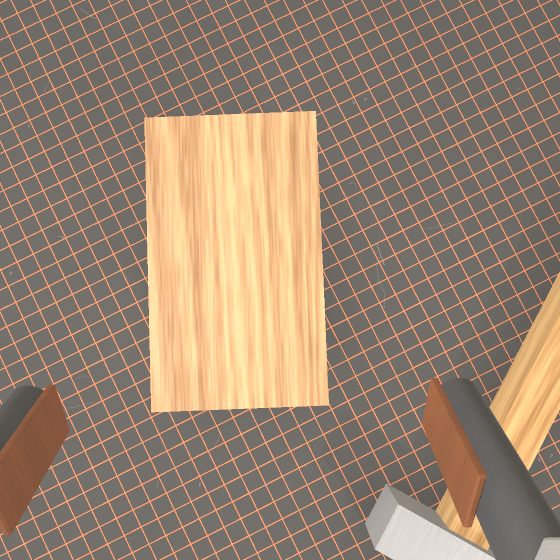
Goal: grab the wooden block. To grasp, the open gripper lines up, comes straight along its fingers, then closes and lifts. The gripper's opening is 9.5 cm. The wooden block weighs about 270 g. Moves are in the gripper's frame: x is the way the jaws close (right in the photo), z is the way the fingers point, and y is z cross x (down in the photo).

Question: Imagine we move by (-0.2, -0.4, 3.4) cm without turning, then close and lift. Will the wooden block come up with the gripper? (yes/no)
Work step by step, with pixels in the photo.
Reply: Open fingertips: (98, 324) and (388, 319)
Their height above the table: 7.8 cm
Way in: clear.
The fingers overlap it by 0.4 cm from their tips.
Width at the pads: 5.7 cm
Once gripped, the pads press on it head-on.
Weight: about 270 g
Center of mass: (244, 268)
The pads can hold that.
Answer: yes
